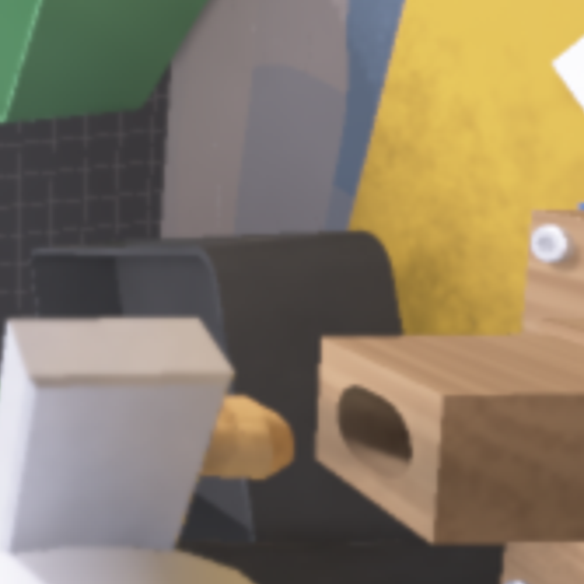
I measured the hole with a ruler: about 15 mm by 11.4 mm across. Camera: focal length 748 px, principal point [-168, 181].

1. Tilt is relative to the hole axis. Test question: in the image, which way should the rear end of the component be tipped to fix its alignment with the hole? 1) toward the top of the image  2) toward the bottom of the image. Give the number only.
2
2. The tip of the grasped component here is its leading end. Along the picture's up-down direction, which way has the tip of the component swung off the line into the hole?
Downward
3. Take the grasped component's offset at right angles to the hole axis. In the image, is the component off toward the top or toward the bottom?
Bottom
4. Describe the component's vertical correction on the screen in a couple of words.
Move it up
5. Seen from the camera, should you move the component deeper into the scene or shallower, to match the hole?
Shallower
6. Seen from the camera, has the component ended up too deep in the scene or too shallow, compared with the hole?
Too deep
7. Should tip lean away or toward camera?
away
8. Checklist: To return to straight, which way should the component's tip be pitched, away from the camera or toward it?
The tip should be pitched 7.4° away from the camera.
